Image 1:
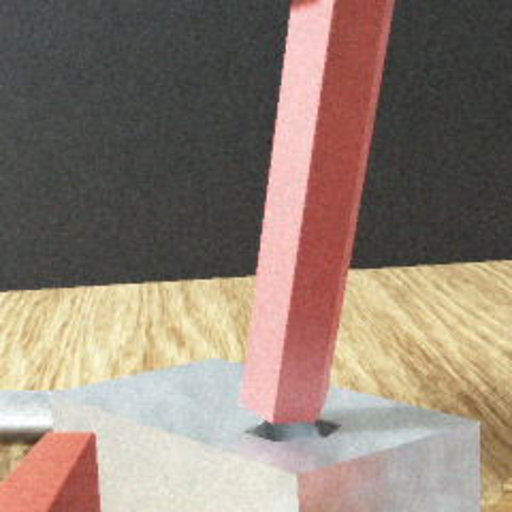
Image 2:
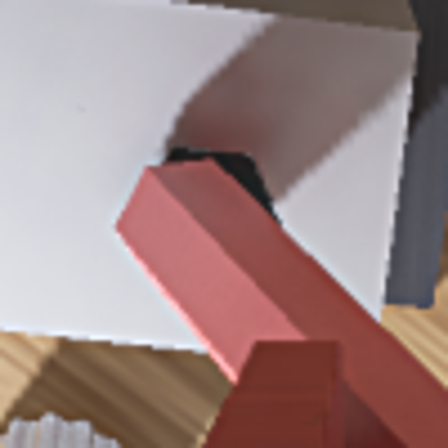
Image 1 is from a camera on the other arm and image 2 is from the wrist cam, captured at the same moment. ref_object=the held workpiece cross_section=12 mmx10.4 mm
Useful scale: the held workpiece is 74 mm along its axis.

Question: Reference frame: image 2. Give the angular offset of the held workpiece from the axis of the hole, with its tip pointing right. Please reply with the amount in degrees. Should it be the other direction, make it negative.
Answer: -18

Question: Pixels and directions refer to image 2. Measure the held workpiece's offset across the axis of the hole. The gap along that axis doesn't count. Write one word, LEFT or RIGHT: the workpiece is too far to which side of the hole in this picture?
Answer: LEFT

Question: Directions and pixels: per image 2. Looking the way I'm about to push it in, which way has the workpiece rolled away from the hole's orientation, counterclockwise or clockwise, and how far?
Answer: Counterclockwise, 8°.
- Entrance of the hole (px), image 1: [294, 427]
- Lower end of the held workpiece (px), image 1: [283, 403]
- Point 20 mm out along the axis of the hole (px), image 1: [285, 276]
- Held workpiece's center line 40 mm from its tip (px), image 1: [328, 104]
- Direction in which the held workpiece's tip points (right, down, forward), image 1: [-0.16, 0.82, 0.54]
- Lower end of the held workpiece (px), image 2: [181, 220]
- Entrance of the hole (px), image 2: [206, 214]
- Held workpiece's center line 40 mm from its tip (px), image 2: [337, 390]
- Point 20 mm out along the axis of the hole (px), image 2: [201, 283]
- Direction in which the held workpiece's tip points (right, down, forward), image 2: [-0.40, -0.40, 0.82]
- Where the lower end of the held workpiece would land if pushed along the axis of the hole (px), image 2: [182, 210]
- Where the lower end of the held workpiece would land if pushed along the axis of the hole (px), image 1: [284, 424]
